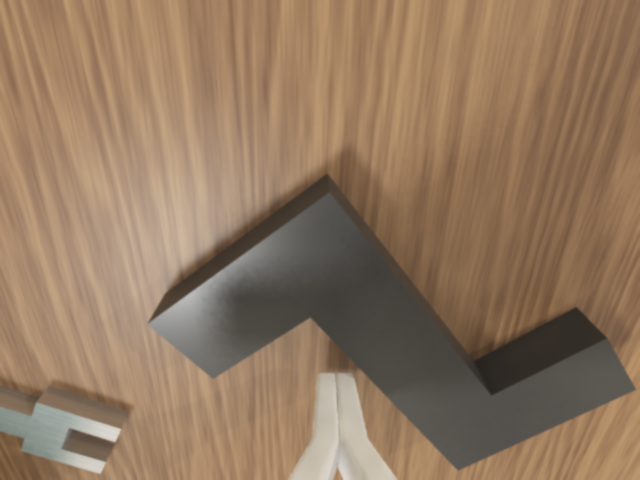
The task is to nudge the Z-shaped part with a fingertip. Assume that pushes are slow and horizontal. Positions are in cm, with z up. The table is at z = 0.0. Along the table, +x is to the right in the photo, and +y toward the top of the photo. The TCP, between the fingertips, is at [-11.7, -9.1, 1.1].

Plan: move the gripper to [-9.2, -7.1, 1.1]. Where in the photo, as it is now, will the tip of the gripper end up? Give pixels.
[413, 343]

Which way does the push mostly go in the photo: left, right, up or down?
right

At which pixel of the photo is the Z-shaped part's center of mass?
[401, 341]

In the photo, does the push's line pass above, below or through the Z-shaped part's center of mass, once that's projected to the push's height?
Through it

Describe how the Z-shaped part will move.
It slides along with almost no turn.
